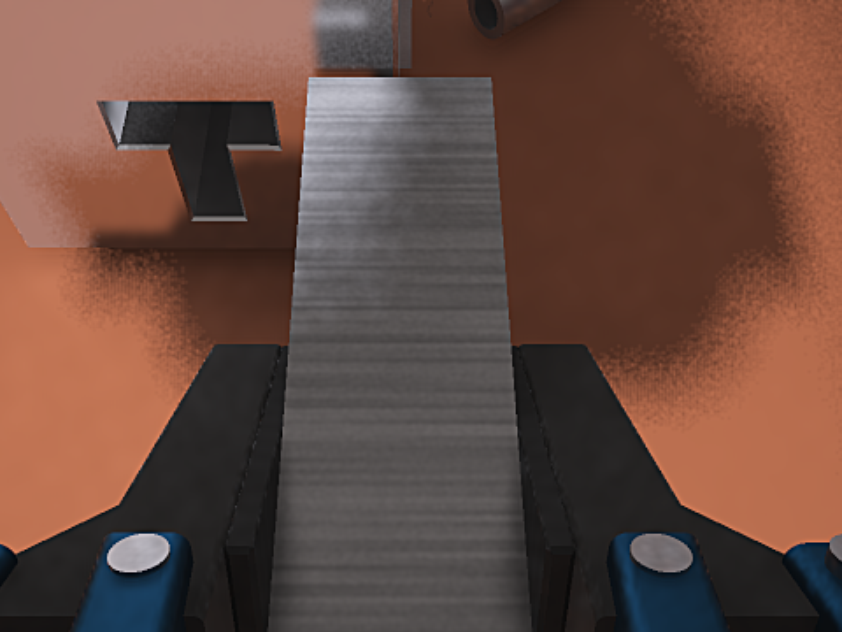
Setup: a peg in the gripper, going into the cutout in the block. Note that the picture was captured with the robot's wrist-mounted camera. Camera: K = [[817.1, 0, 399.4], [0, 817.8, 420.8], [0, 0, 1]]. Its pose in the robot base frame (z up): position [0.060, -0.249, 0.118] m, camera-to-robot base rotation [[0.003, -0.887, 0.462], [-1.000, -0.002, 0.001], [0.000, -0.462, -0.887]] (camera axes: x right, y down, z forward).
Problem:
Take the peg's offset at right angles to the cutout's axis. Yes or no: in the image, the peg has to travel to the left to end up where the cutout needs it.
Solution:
Yes
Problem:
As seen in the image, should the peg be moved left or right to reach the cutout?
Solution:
Left
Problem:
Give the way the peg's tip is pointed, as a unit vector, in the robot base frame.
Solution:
[1.00, 0.00, 0.00]
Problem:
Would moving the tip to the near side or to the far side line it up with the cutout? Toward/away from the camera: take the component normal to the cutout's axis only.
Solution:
Far side
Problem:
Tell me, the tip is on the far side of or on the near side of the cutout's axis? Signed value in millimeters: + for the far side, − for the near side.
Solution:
-14
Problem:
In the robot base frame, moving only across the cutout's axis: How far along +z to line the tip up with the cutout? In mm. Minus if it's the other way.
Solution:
-9
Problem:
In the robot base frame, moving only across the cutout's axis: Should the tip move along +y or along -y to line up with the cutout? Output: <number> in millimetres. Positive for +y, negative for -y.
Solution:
31
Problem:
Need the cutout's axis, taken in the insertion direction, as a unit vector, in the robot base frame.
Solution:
[1.00, 0.00, 0.00]
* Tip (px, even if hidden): (399, 140)
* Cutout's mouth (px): (203, 166)
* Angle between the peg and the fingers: 32 degrees
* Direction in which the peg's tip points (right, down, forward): [0.00, -0.89, 0.46]
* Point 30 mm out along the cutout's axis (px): (179, 325)
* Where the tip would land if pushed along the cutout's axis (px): (400, 120)
